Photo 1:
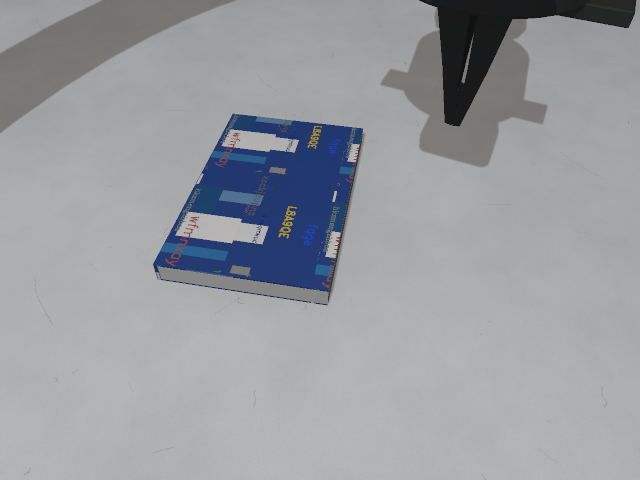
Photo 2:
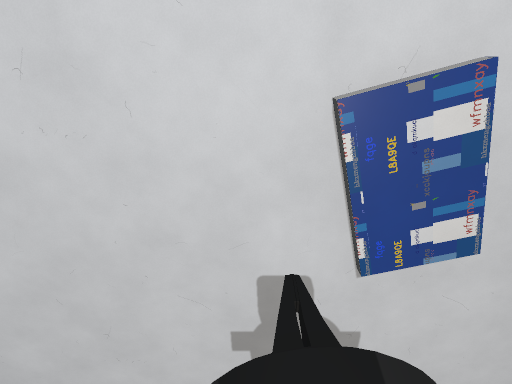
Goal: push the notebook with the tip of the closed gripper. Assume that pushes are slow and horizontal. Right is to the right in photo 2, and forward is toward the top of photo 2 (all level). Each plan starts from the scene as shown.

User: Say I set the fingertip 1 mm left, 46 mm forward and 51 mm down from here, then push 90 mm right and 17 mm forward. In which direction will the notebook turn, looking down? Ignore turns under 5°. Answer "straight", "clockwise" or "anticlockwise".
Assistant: clockwise

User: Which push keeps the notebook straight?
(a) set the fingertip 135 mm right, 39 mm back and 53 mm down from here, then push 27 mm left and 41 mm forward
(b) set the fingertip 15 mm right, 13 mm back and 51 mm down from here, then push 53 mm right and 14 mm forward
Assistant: (a)

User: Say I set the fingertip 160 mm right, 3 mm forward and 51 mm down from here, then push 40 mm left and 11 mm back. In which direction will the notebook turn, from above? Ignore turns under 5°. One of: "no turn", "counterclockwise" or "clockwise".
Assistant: clockwise

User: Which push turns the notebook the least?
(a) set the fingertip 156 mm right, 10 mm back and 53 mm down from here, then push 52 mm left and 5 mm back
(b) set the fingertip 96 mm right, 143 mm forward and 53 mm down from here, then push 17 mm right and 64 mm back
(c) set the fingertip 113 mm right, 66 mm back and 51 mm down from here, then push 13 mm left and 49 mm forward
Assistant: (c)

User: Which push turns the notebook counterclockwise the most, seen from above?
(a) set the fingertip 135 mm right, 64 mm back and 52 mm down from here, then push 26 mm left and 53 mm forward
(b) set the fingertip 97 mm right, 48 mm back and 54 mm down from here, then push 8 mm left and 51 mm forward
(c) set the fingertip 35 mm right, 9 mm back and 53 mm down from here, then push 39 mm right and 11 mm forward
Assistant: (c)

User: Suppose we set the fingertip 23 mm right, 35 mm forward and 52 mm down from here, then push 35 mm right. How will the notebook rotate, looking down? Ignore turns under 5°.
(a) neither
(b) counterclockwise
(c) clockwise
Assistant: a

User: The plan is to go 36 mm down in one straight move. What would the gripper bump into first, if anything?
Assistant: Nothing
